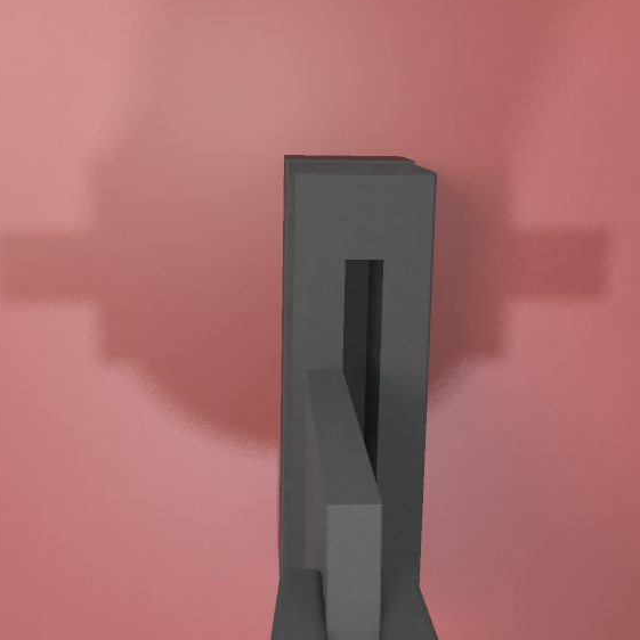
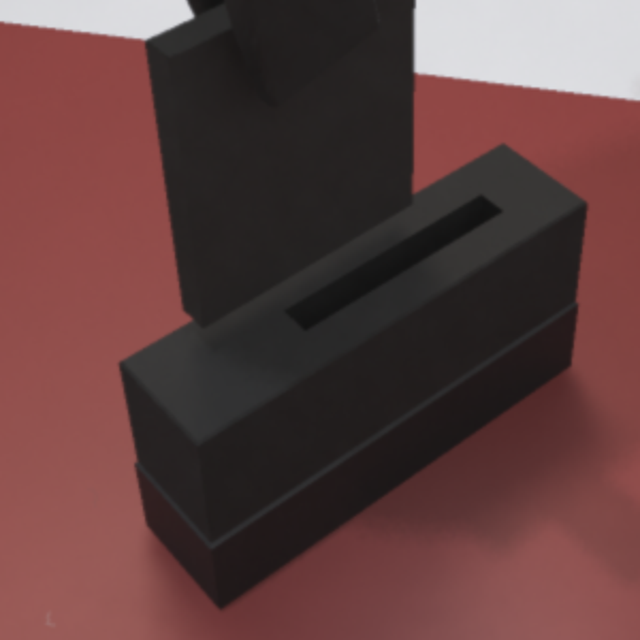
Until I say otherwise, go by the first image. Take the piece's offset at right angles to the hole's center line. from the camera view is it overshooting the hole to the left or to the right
to the left
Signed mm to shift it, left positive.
-11 mm
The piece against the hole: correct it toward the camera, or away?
toward the camera
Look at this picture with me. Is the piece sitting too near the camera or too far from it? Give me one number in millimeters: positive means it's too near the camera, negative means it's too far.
-16 mm
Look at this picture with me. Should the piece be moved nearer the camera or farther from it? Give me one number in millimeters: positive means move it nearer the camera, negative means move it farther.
+16 mm
